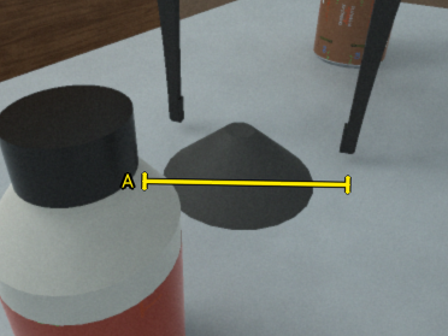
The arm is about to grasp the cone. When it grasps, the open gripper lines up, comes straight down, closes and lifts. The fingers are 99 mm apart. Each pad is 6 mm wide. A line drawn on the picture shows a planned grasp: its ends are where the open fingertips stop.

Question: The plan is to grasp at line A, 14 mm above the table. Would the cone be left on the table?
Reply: Yes
